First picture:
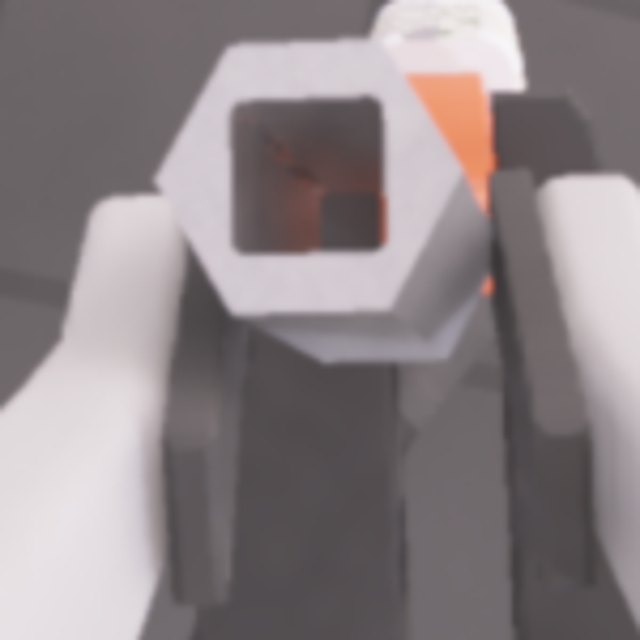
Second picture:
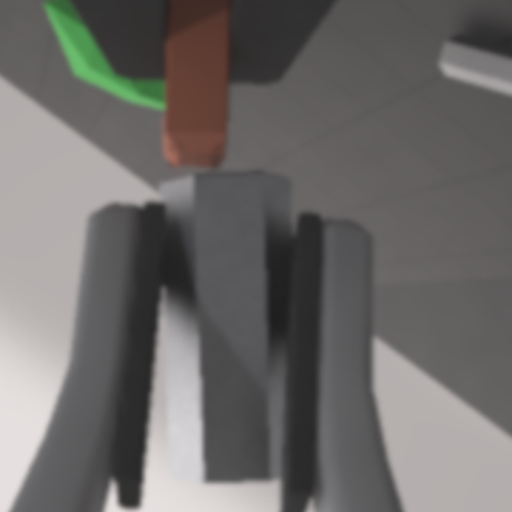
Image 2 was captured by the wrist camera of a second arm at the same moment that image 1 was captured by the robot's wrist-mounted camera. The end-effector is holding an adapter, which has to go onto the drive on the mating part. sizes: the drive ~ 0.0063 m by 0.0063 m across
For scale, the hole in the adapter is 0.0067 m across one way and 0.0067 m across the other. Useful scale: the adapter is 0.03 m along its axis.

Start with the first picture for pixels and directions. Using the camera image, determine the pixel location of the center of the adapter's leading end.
(382, 253)
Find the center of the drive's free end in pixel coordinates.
(439, 242)
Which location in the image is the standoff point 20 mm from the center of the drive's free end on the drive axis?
(437, 321)
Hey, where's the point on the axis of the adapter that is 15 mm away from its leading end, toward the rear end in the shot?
(349, 218)
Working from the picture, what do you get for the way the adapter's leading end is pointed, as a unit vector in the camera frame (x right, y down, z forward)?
[0.17, 0.26, 0.95]
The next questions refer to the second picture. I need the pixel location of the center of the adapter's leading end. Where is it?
(225, 178)
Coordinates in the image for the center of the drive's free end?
(194, 159)
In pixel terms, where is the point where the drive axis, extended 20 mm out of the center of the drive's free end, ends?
(188, 351)
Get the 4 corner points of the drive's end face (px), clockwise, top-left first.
(169, 147), (221, 149), (219, 171), (169, 169)
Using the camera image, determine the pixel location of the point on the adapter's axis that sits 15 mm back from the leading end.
(229, 328)
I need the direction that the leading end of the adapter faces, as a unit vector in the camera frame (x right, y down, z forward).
[-0.03, -0.99, -0.10]
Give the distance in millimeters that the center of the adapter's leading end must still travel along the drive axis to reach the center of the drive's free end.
2.0 mm
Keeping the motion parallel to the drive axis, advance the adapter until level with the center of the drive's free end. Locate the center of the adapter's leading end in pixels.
(225, 160)
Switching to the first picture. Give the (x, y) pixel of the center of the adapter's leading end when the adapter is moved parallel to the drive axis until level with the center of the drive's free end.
(383, 246)
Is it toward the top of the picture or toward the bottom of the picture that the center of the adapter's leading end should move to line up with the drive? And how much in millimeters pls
0.3 mm up
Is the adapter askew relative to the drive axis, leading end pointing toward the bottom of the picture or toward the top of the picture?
down
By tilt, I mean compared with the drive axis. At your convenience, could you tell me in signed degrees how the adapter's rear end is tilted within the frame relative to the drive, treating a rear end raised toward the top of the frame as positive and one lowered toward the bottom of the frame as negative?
+17°
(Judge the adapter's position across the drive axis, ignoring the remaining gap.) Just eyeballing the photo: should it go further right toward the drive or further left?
It should go further right.
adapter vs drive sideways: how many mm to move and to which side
3.1 mm, right
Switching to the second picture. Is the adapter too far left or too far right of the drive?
right
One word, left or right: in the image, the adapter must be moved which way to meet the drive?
left
